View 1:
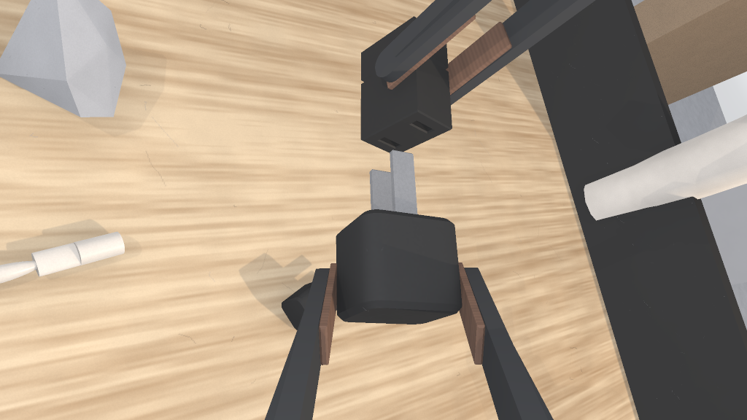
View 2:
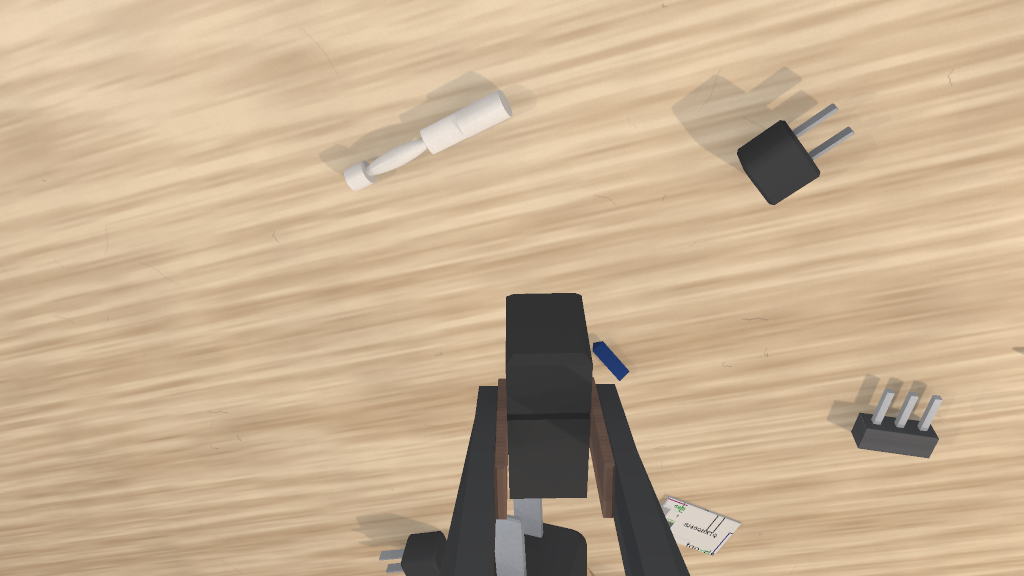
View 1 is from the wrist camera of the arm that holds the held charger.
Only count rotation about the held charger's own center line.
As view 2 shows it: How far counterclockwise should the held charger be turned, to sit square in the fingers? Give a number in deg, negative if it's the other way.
-26
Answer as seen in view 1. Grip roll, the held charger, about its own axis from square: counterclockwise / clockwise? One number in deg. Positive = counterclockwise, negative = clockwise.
-26
